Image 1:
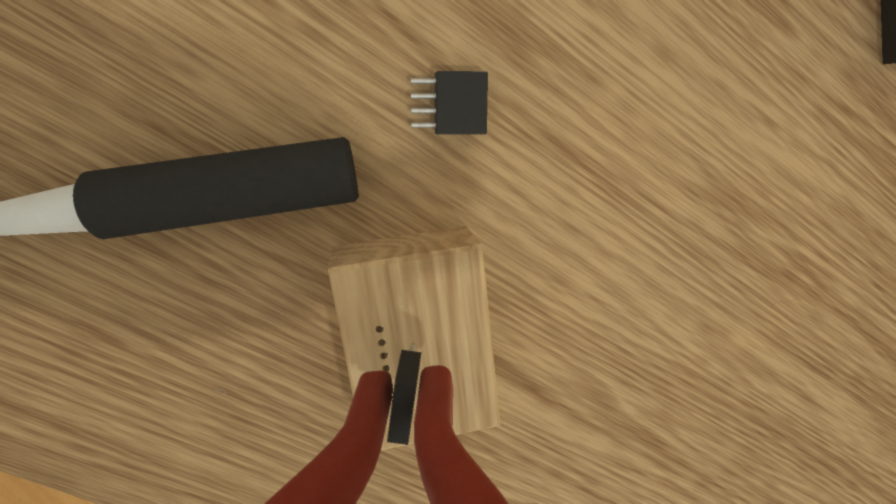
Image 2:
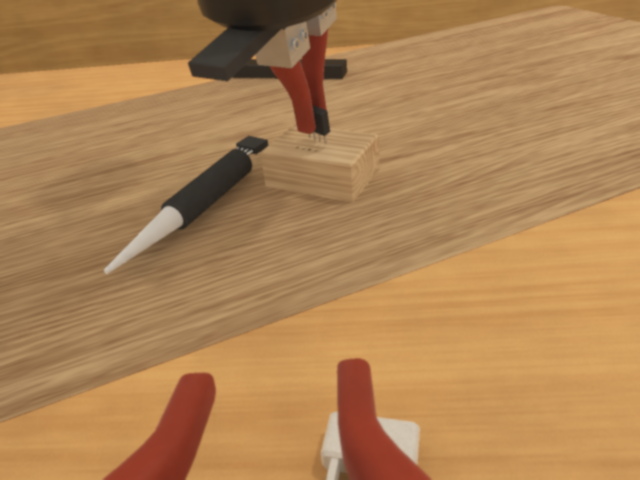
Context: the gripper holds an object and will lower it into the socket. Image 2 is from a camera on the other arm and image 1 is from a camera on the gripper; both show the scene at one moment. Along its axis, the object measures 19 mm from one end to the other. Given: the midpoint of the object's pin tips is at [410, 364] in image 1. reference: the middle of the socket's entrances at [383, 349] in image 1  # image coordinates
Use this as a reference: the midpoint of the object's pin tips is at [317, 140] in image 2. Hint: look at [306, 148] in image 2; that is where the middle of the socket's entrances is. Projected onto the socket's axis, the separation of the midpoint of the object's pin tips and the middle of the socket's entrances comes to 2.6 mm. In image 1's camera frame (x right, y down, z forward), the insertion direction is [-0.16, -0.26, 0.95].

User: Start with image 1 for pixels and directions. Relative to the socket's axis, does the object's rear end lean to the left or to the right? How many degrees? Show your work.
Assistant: Tip at [410, 364]
10 mm back along its center line: [405, 388]
If it were straight, that would be at [414, 386]
The difference has a component of 8.4 px to the left
At about 4.59 px/mm, that's 8.4 / 4.59 = 1.8 mm
Its rear end leans asin(1.8 / 10) = 10° that way, so its tip points to the right
Answer: Left, 10°
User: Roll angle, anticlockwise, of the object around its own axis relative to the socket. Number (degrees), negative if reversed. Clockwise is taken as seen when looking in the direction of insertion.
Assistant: -15
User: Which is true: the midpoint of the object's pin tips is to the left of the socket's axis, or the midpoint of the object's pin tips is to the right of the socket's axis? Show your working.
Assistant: Tip at [410, 364], socket at [383, 349]
Gap along the axis ≈ 2.6 mm
Pushed straight in, it lands at [409, 359]
Its miss has a component of 24.9 px to the right
Scale that way ≈ 4.17 px/mm
Offset = 24.9 / 4.17 = 6.0 mm
Answer: Right
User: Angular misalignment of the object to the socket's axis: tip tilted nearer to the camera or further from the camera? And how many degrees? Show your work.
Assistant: If it were straight, the object would be seen about 29° from end-on
It's seen about 32° from end-on
Its rear end leans 32 - 29 = 3° further from the camera, so its tip points nearer to the camera
Answer: Nearer, 3°
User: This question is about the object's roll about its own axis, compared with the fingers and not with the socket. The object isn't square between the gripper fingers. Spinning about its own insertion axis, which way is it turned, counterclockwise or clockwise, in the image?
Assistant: clockwise
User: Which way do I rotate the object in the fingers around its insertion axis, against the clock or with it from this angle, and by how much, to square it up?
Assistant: Against the clock, 15°
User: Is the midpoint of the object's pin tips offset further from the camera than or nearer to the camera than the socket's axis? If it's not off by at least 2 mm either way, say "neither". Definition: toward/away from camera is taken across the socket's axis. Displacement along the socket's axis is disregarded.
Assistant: Further
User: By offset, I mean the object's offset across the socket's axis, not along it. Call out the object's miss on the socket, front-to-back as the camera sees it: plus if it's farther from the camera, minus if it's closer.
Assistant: +3.6 mm
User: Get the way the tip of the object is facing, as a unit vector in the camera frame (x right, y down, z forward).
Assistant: [0.02, -0.32, 0.95]
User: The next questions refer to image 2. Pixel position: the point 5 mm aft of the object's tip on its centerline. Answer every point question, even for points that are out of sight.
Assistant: [316, 132]
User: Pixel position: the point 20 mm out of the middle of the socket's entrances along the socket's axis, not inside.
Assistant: [302, 111]
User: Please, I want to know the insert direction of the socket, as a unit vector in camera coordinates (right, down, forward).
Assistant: [0.08, 0.81, 0.58]
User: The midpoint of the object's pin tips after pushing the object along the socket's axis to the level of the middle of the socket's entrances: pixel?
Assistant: [318, 145]
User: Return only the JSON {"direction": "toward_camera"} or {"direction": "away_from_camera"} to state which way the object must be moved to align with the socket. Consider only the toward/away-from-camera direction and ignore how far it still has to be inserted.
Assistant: {"direction": "toward_camera"}
